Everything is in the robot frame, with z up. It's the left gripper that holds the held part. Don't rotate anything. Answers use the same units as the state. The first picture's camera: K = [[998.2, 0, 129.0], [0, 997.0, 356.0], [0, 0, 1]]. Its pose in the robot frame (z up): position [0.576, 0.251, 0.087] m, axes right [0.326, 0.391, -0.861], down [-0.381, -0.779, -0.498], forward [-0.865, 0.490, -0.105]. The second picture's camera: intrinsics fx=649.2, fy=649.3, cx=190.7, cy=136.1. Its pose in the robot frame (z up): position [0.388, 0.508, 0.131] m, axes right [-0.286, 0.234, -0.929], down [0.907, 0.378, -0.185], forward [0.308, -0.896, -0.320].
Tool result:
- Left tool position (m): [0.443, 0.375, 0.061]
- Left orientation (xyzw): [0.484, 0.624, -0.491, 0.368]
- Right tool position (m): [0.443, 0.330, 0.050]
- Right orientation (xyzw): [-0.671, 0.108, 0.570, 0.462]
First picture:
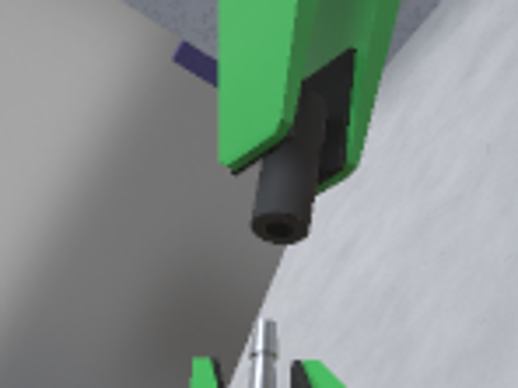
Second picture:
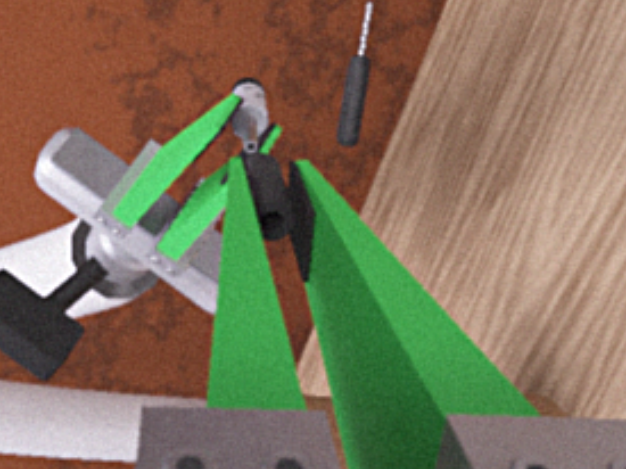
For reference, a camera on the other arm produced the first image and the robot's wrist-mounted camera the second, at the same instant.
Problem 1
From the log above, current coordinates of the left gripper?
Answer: [0.443, 0.375, 0.061]

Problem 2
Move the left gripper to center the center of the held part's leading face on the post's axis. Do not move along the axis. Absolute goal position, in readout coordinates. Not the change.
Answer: [0.444, 0.374, 0.063]
